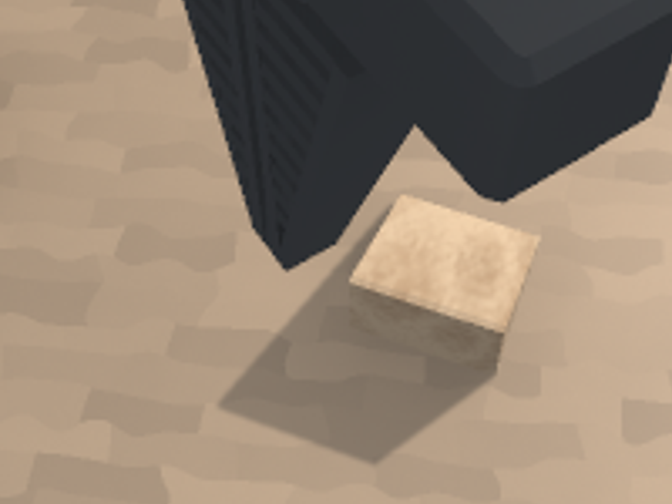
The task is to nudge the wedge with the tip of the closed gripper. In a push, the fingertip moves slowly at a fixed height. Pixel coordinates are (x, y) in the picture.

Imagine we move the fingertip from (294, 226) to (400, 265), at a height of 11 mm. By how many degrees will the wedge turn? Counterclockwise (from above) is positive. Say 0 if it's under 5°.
0
